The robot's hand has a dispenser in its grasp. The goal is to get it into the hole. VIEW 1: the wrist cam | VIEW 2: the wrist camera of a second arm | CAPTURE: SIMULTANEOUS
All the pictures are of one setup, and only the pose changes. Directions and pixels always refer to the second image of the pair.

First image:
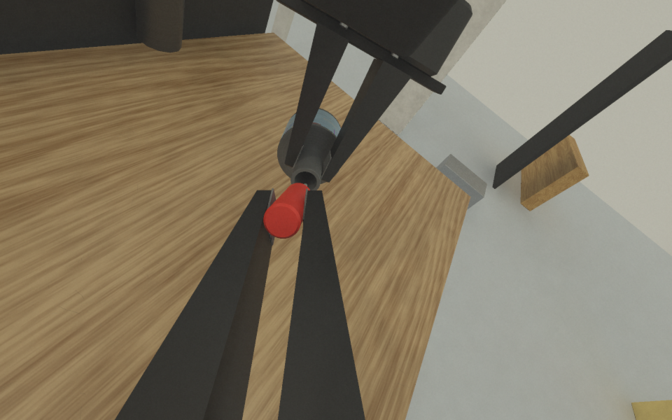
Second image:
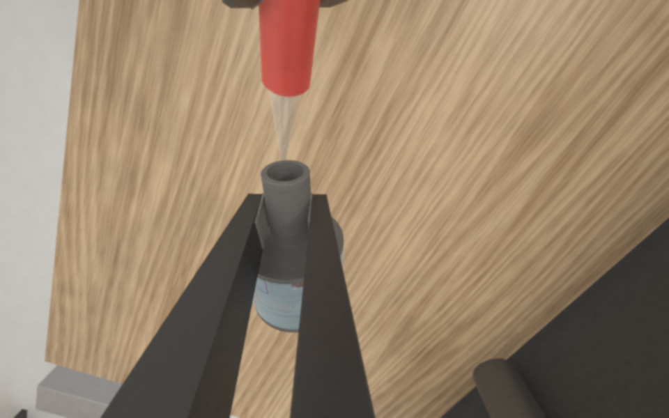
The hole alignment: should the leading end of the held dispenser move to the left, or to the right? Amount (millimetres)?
0 mm
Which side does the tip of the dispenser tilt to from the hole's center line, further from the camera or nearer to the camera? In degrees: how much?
Further, 20.1 degrees
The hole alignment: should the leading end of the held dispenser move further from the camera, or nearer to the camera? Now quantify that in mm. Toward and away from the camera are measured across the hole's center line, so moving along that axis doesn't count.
Further, 2 mm
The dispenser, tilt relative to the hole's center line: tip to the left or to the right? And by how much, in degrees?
Left, 5.6 degrees
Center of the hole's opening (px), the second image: (285, 171)
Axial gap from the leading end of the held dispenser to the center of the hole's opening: 7 mm

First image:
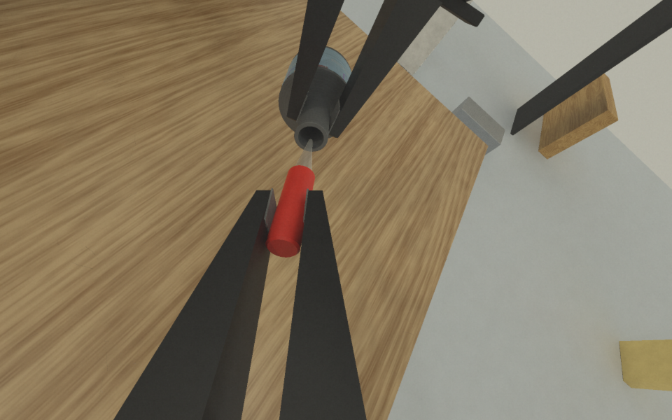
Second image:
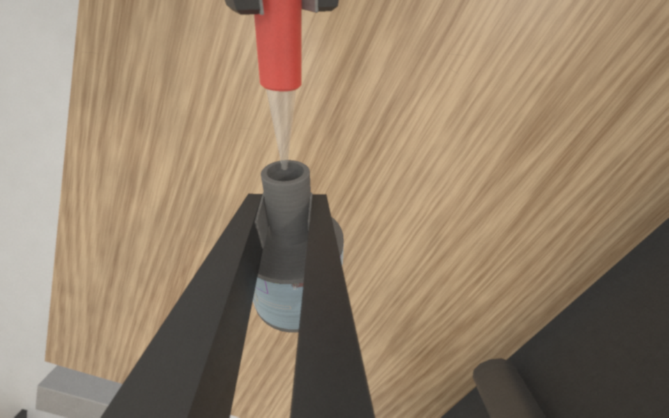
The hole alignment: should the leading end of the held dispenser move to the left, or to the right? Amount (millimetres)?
0 mm
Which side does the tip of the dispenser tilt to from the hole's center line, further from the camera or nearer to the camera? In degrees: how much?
Nearer, 0.6 degrees
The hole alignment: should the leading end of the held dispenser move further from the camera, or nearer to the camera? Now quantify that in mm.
Nearer, 2 mm
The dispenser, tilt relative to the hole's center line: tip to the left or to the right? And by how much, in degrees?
Left, 3.1 degrees
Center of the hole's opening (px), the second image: (285, 171)
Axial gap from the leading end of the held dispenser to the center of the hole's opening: 0 mm

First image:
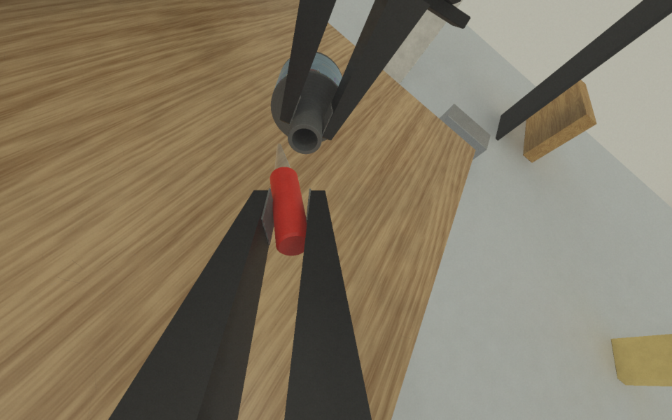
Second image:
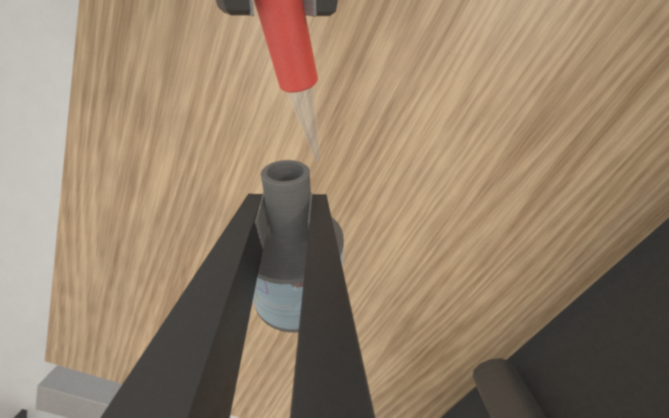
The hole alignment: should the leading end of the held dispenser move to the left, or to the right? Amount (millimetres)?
Left, 14 mm
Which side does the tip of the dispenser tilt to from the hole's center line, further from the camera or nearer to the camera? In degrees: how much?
Further, 4.6 degrees
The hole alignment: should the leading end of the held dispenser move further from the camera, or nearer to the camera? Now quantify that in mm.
Nearer, 8 mm
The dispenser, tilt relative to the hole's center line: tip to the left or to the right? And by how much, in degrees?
Right, 11.0 degrees
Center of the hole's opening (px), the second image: (285, 171)
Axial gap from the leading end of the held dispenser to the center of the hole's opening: 0 mm

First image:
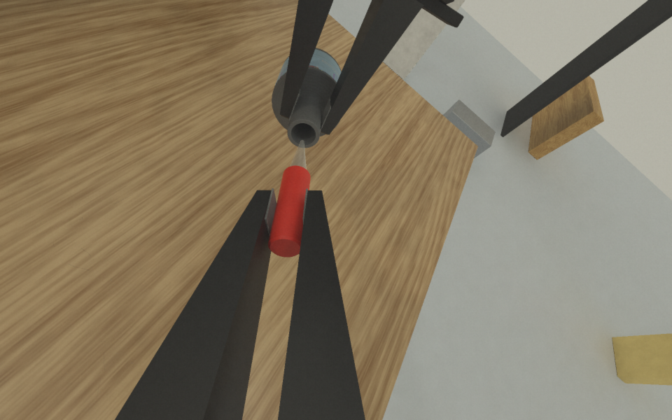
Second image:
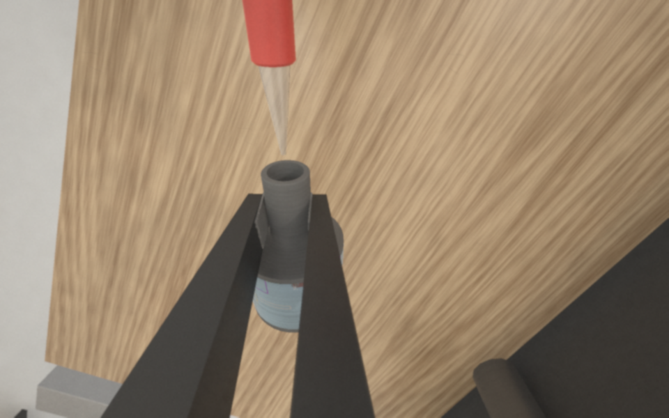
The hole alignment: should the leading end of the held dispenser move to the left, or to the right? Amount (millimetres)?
0 mm
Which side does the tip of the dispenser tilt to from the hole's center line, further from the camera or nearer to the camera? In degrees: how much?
0.0 degrees
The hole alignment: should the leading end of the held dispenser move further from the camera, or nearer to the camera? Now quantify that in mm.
0 mm
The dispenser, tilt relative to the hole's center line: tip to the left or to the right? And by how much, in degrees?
0.0 degrees
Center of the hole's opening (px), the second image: (285, 171)
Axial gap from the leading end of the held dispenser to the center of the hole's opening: 8 mm

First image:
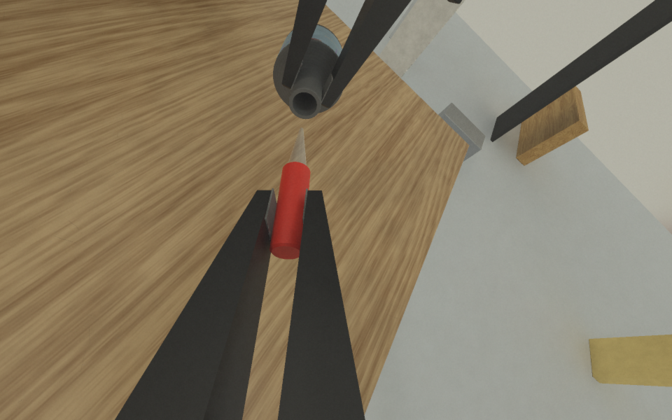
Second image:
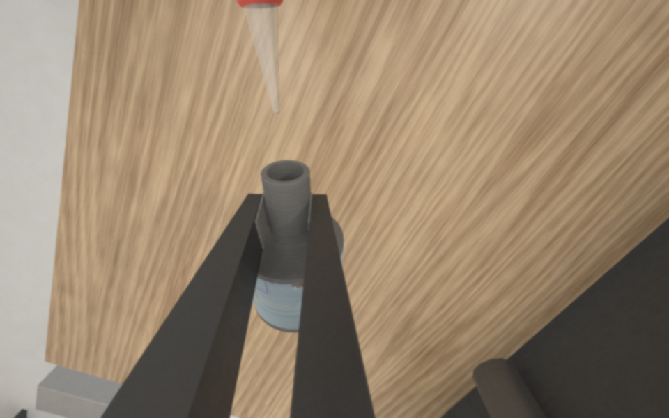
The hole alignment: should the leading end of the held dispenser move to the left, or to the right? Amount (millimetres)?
Right, 1 mm
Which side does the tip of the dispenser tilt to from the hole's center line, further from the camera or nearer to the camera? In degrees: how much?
Nearer, 8.6 degrees
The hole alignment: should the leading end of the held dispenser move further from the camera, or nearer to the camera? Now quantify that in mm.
Nearer, 4 mm
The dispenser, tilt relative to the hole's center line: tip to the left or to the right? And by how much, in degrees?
Right, 2.3 degrees
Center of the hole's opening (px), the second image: (285, 171)
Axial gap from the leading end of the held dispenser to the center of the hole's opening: 24 mm
